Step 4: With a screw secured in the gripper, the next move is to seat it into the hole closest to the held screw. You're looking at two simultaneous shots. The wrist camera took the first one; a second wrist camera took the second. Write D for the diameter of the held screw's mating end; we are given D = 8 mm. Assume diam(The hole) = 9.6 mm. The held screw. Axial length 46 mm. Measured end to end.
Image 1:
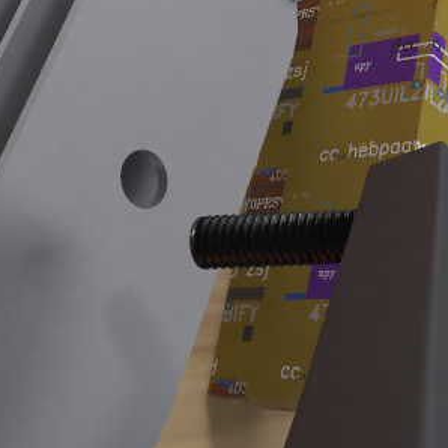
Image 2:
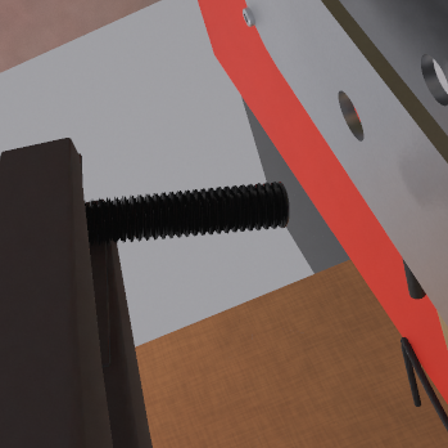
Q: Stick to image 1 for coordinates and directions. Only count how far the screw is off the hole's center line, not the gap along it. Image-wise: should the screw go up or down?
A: Up

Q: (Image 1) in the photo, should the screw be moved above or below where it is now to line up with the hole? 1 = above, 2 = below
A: 1

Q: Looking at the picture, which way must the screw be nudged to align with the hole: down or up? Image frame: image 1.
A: Up

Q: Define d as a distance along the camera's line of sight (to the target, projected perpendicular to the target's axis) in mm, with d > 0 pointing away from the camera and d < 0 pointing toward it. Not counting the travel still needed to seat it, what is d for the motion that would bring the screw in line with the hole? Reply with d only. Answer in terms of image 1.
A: 6.0

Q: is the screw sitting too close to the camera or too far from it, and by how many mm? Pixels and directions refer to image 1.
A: too close to the camera, 6.0 mm

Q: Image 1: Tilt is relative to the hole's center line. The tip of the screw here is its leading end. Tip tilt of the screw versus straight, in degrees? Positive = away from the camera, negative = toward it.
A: -19.2°

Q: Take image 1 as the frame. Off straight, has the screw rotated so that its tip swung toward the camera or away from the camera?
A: Toward the camera

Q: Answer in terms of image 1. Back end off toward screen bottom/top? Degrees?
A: Toward screen bottom, 1.5°

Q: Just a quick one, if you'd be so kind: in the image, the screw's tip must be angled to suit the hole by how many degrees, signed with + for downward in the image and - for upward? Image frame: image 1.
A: +1.5°
